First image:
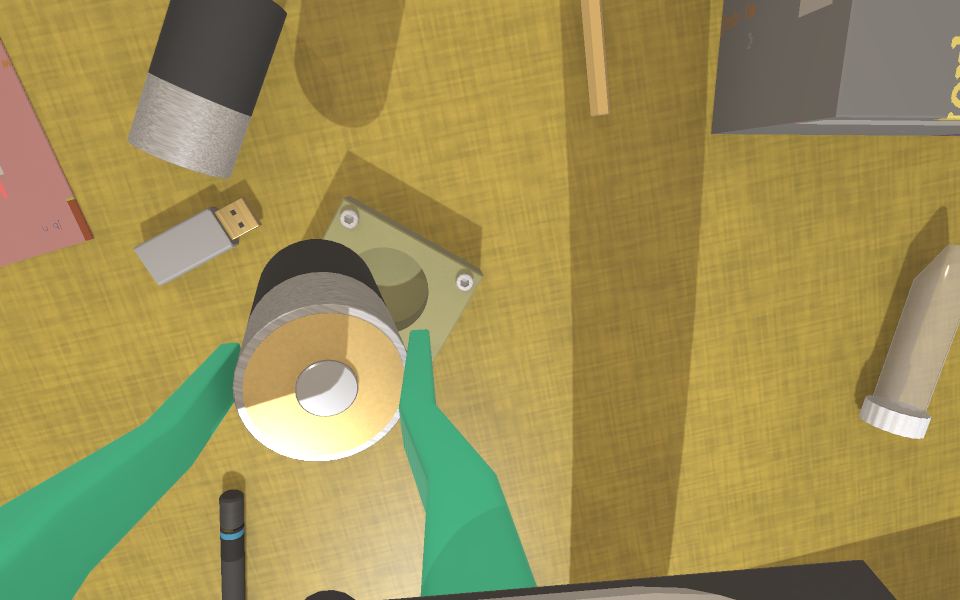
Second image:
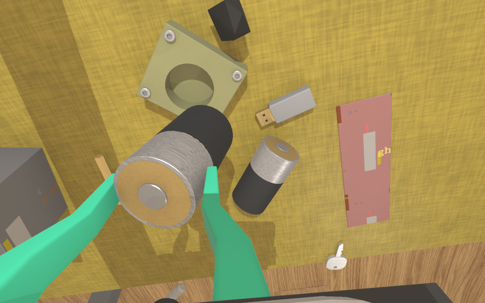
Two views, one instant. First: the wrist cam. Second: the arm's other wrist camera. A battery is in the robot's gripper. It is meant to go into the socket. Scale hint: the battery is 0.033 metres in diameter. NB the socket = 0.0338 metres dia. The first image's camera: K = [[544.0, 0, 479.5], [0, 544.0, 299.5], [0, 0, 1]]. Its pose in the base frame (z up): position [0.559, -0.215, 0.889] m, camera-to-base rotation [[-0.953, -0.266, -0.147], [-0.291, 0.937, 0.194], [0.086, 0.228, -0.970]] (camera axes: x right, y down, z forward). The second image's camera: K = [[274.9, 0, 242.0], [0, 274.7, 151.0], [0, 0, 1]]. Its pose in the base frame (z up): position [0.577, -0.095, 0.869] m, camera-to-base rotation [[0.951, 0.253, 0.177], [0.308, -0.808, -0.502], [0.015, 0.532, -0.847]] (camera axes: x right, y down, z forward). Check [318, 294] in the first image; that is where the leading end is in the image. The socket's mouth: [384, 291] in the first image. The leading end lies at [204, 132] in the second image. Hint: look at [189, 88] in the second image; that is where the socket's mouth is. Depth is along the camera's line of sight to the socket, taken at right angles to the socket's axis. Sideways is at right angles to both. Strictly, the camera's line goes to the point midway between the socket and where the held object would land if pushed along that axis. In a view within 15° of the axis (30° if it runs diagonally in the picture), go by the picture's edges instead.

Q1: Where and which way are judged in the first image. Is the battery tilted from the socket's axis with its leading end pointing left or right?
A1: left
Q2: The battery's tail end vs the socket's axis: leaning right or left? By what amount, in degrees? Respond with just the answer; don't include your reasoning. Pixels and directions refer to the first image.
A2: 12 degrees right
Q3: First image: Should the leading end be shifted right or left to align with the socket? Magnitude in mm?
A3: 14.8 mm right
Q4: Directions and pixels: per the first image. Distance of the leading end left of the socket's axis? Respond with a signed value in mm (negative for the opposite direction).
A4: 14.8
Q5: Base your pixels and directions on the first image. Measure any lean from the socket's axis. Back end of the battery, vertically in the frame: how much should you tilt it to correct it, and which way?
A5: 5°, up
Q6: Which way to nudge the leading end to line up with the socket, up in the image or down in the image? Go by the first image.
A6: down
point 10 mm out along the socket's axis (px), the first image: [381, 297]
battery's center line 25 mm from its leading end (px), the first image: [320, 323]
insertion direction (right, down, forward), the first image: [-0.09, -0.23, 0.97]
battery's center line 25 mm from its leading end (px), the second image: [188, 152]
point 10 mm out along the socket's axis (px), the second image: [187, 93]
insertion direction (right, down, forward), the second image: [-0.02, -0.53, 0.85]
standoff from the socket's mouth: 47.3 mm
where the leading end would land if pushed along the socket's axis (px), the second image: [211, 101]
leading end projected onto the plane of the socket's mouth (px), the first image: [343, 267]
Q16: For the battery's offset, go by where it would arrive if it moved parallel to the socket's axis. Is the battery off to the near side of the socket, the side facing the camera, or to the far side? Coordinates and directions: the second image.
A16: far
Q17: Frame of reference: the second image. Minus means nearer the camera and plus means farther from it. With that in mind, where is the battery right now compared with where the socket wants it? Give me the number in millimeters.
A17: +4.0 mm
